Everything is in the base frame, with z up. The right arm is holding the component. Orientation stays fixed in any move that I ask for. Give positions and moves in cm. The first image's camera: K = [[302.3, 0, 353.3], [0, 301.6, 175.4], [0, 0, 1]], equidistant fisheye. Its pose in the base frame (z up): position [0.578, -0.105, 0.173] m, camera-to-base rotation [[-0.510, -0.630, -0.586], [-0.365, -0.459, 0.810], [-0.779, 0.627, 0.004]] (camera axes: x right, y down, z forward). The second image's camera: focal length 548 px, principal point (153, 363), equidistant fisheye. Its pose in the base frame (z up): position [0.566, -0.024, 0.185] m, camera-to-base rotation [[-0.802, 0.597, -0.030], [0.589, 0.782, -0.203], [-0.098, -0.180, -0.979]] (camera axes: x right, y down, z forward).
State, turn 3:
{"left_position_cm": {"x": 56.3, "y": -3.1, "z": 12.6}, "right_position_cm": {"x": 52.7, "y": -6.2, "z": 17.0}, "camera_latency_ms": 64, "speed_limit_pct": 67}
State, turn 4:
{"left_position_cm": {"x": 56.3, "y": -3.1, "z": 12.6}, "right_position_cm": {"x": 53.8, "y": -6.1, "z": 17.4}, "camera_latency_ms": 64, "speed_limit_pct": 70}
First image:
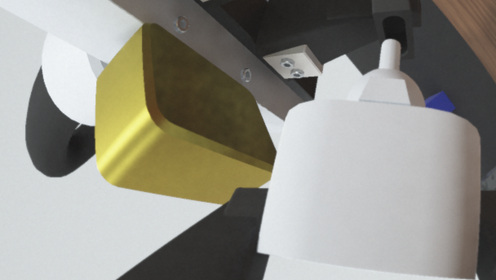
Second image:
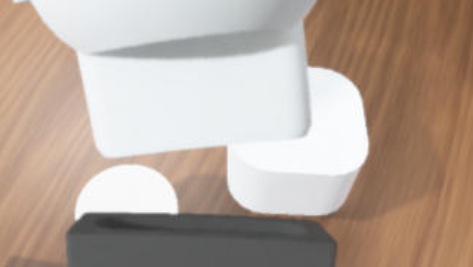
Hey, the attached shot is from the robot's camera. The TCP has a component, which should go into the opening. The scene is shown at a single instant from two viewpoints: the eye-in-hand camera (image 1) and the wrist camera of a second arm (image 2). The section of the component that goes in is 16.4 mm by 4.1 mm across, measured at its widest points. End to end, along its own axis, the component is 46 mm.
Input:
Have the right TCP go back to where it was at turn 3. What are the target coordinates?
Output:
{"x": 52.7, "y": -6.2, "z": 17.0}
